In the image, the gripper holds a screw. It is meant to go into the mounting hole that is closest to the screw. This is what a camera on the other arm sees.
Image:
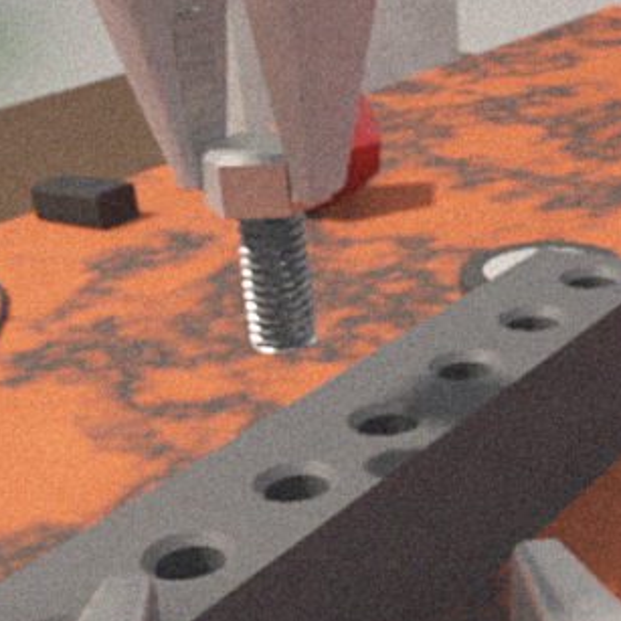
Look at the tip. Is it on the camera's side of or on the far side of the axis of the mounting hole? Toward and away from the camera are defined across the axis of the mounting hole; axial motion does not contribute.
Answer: far side
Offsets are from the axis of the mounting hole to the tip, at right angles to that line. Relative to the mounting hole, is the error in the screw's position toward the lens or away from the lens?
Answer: Away from the lens
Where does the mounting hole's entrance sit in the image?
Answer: (295, 480)
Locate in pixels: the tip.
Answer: (284, 342)
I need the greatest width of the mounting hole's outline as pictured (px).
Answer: 67
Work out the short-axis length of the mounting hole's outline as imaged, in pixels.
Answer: 31
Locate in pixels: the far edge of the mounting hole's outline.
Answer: (293, 465)
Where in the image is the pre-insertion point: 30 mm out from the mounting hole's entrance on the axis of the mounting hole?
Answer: (273, 327)
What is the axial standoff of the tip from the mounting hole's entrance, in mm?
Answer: 25.5
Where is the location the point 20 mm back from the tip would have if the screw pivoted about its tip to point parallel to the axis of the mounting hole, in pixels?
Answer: (269, 230)
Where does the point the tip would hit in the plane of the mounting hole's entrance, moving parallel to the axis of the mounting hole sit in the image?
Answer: (303, 470)
